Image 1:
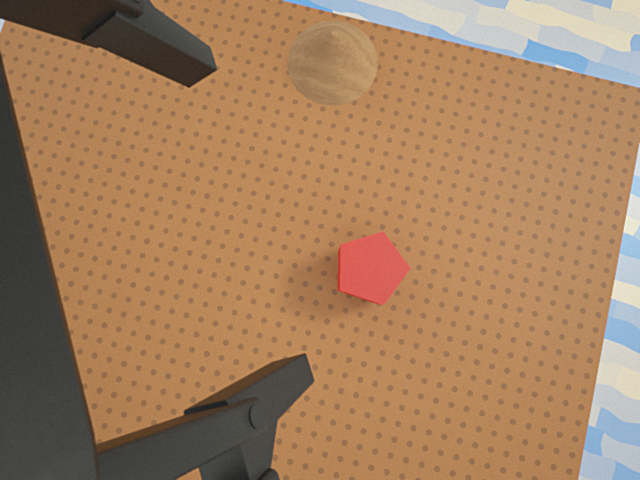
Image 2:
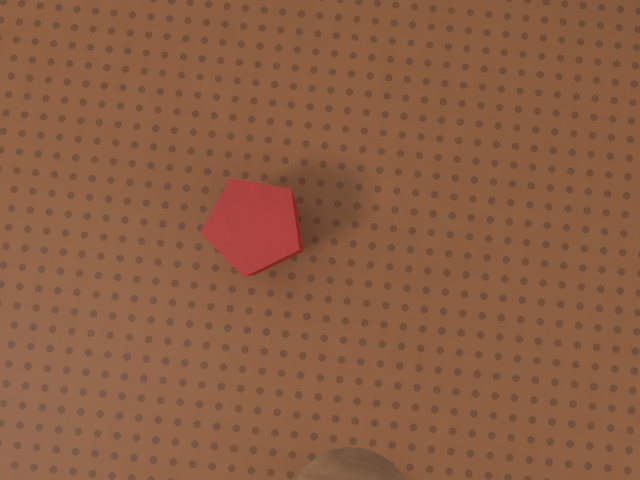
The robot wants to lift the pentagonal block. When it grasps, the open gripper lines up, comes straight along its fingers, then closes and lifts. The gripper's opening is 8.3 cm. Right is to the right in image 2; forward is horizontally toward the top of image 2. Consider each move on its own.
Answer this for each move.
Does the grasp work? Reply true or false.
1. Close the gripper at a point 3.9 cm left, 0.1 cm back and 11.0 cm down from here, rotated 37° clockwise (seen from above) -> false
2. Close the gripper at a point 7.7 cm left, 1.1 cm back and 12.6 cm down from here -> false
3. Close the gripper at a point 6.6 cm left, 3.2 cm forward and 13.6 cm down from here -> false
